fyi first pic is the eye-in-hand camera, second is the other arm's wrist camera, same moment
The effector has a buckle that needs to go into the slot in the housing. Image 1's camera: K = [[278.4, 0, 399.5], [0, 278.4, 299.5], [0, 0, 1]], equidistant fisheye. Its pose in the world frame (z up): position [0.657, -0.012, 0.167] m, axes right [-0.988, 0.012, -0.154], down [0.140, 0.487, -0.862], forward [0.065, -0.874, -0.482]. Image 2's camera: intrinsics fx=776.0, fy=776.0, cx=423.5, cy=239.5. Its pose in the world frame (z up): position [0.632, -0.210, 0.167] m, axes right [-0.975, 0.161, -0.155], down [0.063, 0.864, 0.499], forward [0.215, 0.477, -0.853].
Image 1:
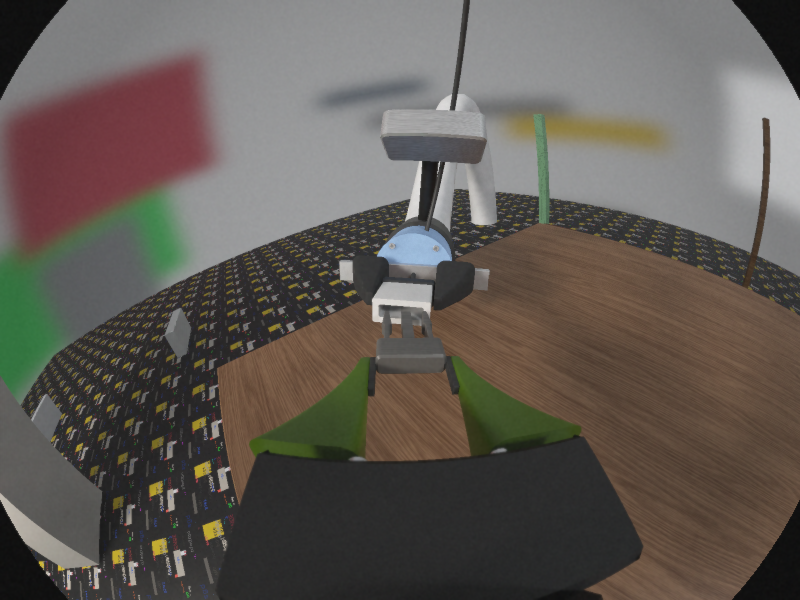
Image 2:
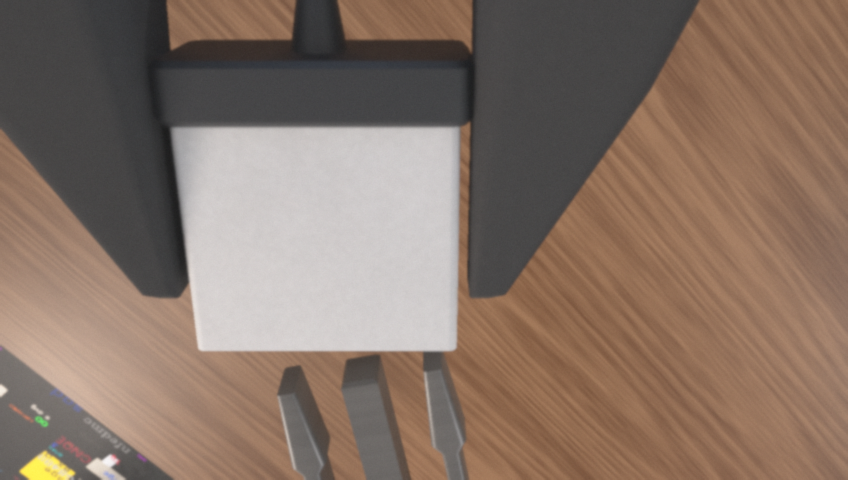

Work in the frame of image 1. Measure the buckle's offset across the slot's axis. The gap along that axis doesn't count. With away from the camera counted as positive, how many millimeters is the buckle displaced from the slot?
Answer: -2 mm
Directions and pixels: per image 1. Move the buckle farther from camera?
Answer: Yes
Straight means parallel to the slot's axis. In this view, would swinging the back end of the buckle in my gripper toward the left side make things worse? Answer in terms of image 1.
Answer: No
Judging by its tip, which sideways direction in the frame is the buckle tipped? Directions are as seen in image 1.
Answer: Left
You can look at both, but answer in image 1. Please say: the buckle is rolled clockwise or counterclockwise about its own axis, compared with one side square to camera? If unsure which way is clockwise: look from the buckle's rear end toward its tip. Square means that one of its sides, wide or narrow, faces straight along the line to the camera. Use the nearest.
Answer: Clockwise
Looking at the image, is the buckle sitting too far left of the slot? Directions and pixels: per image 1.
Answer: No
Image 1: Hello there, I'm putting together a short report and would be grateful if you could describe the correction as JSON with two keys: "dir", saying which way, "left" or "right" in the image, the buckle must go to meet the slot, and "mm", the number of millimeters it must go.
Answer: {"dir": "left", "mm": 3}
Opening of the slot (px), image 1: (400, 312)
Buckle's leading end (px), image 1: (405, 317)
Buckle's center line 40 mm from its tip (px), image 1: (410, 360)
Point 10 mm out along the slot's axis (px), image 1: (398, 320)
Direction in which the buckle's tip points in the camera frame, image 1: [-0.04, -0.41, 0.91]
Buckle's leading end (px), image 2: (360, 368)
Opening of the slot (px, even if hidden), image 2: (332, 323)
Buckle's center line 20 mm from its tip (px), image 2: (389, 477)
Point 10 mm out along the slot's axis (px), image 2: (336, 384)
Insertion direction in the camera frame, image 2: [0.00, -0.92, -0.38]
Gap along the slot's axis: 7 mm
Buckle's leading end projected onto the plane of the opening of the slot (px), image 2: (358, 325)
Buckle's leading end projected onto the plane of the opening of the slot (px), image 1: (407, 311)
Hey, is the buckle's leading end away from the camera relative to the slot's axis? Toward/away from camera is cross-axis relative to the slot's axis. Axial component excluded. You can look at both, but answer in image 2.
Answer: No
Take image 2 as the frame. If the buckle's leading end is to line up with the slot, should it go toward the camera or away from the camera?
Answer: Away
